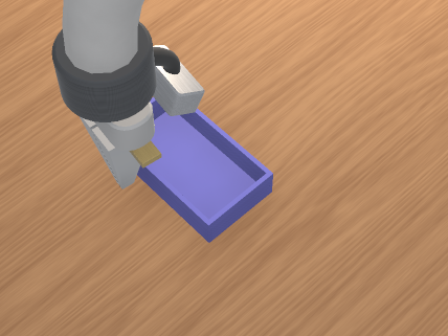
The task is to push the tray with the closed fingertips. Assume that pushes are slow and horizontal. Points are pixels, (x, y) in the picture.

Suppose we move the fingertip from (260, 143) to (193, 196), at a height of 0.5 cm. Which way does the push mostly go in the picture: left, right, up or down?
left

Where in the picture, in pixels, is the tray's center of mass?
(189, 164)

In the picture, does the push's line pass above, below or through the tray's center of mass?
Below it

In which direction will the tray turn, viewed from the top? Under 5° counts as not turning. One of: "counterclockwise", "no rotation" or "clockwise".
clockwise
